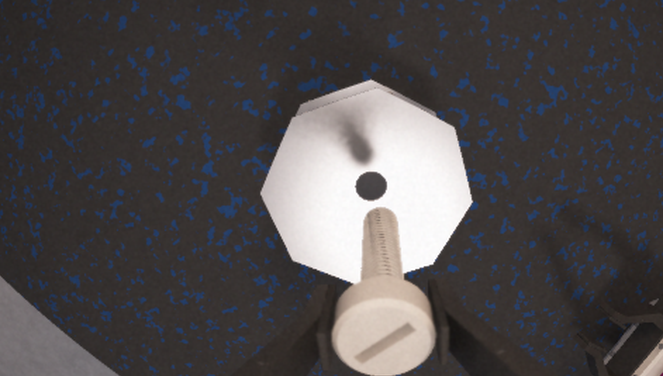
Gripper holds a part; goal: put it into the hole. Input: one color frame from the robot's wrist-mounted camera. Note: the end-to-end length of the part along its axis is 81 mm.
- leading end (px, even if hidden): (380, 221)
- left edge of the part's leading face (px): (364, 224)
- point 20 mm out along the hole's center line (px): (374, 199)
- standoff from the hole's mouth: 41.3 mm
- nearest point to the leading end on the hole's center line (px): (377, 216)
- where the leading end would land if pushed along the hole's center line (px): (373, 190)
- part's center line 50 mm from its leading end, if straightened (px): (393, 280)

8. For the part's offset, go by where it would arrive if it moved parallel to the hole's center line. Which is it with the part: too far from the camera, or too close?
Too far from the camera, 2.7 mm.

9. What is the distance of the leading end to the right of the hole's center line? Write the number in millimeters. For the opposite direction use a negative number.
0.8

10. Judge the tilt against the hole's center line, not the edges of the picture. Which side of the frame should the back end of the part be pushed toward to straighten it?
Right

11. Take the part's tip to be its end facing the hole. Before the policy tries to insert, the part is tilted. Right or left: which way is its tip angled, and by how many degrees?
Right, 5 degrees

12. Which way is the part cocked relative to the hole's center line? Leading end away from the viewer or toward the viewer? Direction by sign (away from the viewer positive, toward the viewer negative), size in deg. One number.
0
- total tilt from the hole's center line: 5 degrees
